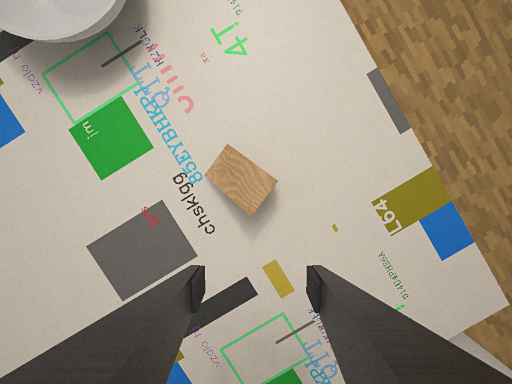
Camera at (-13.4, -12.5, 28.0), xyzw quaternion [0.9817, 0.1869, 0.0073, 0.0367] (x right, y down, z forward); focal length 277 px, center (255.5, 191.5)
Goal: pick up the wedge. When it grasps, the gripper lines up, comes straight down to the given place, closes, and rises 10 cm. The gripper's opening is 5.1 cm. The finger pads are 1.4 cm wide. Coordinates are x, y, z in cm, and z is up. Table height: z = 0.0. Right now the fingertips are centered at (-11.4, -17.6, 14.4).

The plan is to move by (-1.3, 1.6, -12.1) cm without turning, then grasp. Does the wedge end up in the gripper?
No

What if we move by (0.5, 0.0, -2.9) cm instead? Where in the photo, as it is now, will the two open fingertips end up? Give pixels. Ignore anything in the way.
(221, 263) and (304, 263)

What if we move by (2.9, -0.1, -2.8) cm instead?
(257, 280) and (341, 280)

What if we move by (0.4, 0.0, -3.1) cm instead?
(221, 261) and (303, 261)

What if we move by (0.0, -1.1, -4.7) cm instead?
(212, 266) and (287, 266)
